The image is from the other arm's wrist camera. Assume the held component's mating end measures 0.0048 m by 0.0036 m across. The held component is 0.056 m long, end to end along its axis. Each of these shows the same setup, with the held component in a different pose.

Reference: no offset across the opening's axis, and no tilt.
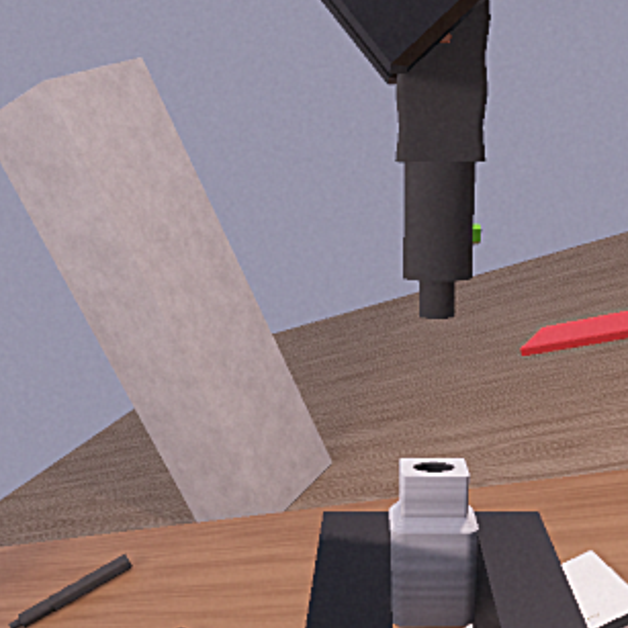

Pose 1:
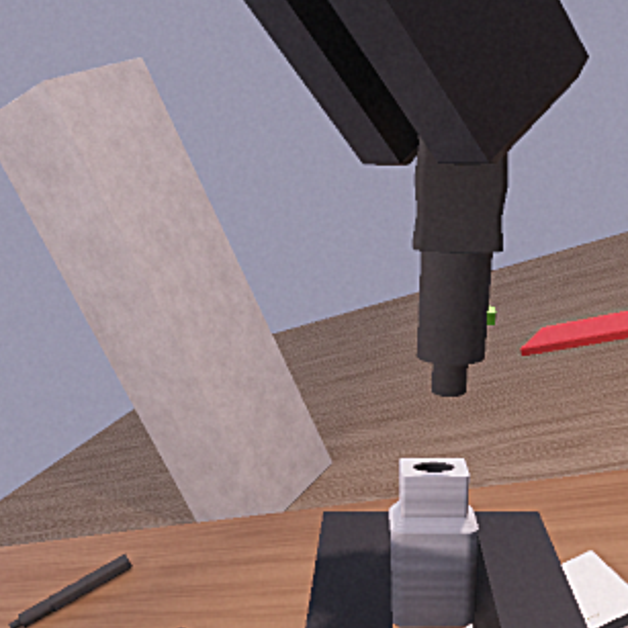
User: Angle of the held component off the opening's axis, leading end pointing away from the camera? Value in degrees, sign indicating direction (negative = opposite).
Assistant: +9
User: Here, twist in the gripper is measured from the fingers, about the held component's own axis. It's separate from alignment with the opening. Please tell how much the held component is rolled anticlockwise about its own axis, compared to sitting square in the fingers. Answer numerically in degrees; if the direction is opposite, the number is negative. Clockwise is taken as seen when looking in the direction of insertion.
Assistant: -27
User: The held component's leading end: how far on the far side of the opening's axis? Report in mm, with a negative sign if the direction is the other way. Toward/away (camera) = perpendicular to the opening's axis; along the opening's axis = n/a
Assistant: -1
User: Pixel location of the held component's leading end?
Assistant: (448, 392)
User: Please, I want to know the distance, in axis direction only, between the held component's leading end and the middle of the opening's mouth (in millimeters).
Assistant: 11

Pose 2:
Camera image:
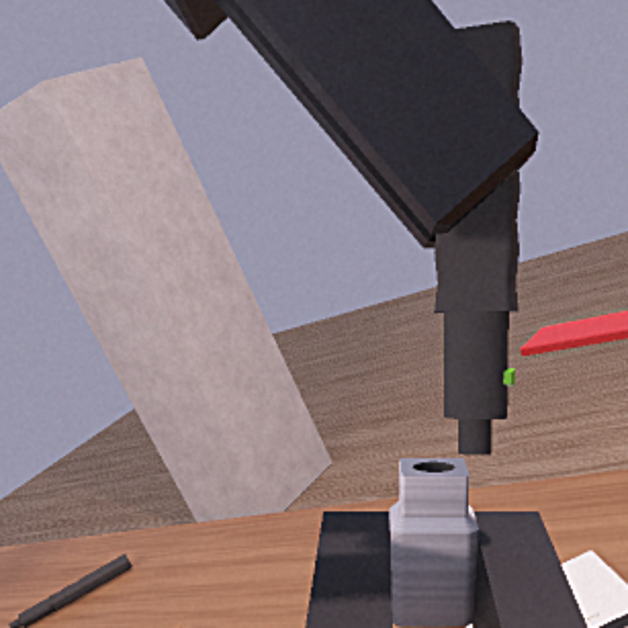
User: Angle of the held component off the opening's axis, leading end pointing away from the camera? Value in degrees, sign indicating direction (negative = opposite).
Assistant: -11
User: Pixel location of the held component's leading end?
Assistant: (474, 453)
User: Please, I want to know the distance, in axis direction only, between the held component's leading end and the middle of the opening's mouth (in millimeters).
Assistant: 2

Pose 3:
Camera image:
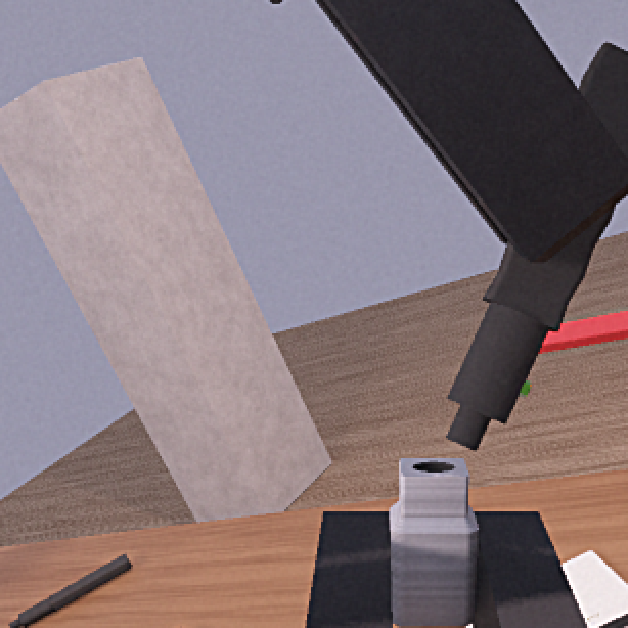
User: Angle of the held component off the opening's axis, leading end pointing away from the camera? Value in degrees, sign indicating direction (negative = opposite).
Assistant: -14
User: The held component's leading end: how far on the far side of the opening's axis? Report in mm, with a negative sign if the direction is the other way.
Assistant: 0
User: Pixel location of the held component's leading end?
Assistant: (461, 444)
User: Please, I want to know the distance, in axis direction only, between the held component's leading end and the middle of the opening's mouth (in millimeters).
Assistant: 3

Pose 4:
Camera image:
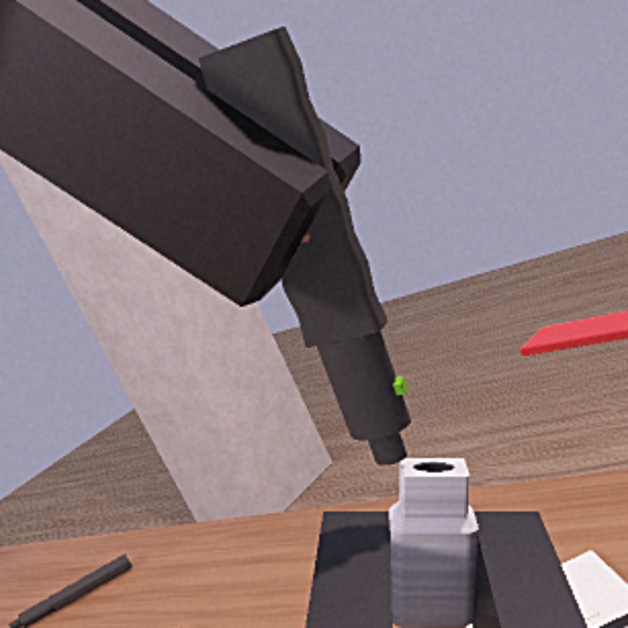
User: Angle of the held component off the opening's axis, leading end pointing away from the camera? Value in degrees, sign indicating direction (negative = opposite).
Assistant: +9
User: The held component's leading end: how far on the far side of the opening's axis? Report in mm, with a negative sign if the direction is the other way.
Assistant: +1
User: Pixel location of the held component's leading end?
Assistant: (391, 459)
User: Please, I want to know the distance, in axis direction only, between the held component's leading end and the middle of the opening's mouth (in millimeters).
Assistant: 1

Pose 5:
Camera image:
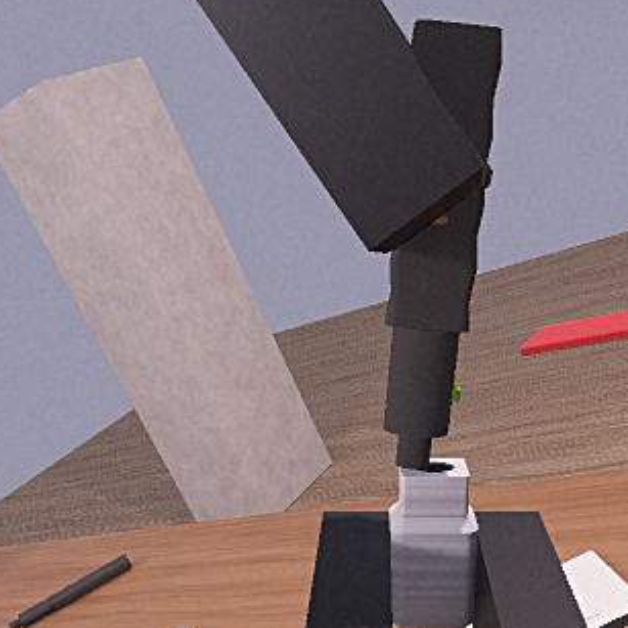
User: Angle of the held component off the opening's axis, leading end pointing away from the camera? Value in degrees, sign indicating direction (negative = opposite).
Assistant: -1
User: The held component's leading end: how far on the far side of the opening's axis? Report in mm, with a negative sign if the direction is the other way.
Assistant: -1
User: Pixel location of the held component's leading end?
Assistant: (412, 465)
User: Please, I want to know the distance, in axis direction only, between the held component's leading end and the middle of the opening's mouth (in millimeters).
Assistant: 0

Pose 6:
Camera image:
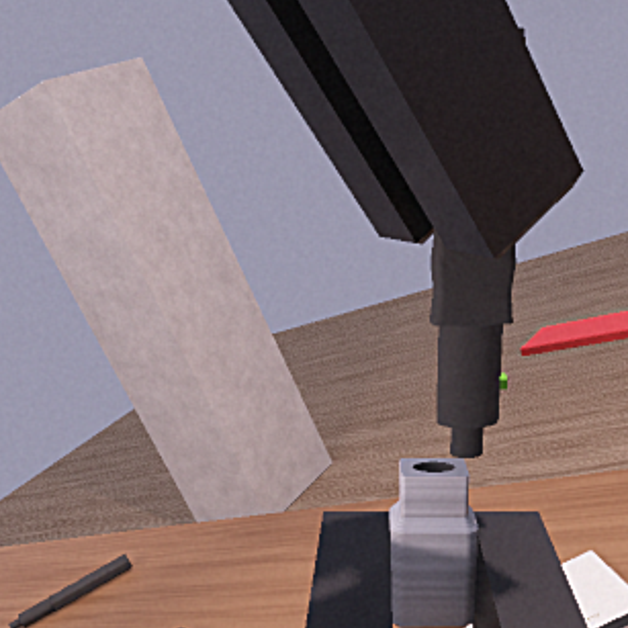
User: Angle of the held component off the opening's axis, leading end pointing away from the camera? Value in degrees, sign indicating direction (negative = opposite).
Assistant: +3
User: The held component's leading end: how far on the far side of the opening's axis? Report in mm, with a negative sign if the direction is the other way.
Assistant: +6
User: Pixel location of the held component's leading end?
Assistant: (466, 454)
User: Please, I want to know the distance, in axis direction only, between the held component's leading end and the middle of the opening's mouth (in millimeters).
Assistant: 0

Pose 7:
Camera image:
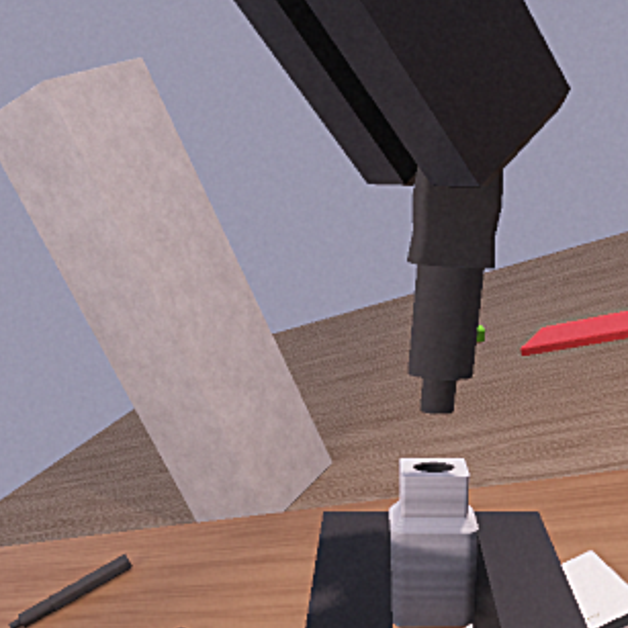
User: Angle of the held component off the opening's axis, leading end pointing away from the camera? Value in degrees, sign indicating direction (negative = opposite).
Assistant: -1
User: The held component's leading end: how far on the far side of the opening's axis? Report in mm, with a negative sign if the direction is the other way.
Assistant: -1
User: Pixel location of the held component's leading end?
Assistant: (436, 411)
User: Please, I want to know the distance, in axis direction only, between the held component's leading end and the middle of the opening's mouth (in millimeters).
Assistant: 9
